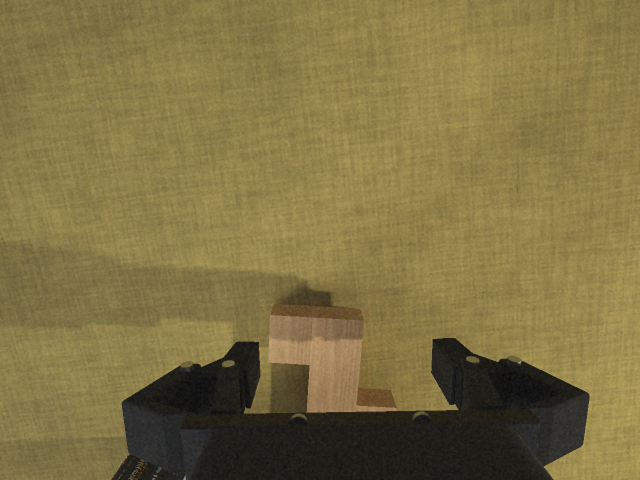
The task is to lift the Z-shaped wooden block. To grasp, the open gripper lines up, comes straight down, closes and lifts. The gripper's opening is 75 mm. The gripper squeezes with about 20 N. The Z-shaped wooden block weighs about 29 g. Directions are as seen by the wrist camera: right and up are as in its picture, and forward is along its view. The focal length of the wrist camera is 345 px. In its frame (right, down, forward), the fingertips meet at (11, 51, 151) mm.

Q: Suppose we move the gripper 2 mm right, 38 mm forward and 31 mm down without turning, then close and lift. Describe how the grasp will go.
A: It's held firmly, and lifts cleanly.

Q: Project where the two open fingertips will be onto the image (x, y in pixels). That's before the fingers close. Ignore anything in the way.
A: (274, 391) and (411, 389)

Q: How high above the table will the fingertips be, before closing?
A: 9 mm
